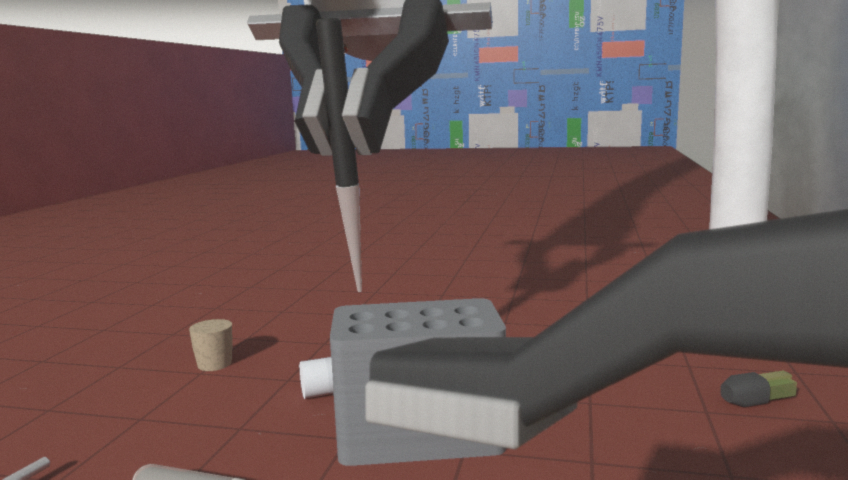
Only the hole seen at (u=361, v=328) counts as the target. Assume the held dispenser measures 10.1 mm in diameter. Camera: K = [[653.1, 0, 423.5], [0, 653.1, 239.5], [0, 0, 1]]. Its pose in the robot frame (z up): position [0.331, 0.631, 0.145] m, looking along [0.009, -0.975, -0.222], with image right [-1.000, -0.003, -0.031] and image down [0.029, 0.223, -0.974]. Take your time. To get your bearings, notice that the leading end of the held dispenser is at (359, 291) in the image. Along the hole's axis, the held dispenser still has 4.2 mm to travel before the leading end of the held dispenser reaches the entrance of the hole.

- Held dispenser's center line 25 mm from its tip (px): (353, 238)
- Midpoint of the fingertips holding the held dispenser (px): (338, 136)
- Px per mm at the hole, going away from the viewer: 0.9
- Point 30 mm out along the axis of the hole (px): (357, 256)
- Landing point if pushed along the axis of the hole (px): (360, 299)
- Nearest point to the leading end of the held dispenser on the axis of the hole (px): (361, 318)
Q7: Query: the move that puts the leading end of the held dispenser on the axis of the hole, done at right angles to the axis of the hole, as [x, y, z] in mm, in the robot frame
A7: [-4.2, 37.1, 0.0]
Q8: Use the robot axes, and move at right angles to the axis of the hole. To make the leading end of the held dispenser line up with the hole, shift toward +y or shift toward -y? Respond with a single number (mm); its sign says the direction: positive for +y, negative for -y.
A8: 37.1
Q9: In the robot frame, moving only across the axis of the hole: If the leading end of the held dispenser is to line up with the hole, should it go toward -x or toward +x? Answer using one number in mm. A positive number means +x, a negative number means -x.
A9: -4.2
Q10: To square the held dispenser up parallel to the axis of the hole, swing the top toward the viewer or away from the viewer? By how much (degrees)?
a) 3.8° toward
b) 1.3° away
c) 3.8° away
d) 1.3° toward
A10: c
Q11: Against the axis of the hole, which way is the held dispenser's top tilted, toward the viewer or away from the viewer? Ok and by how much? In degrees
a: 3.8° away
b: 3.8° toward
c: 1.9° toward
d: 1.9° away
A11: b
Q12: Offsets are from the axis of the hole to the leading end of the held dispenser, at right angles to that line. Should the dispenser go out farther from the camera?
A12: No
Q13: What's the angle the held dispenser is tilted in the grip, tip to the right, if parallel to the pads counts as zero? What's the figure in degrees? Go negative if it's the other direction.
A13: 2.1
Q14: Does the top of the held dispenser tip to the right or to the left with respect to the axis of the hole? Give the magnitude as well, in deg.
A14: 3.3° left
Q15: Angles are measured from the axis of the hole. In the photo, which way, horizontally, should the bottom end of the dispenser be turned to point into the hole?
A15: Left
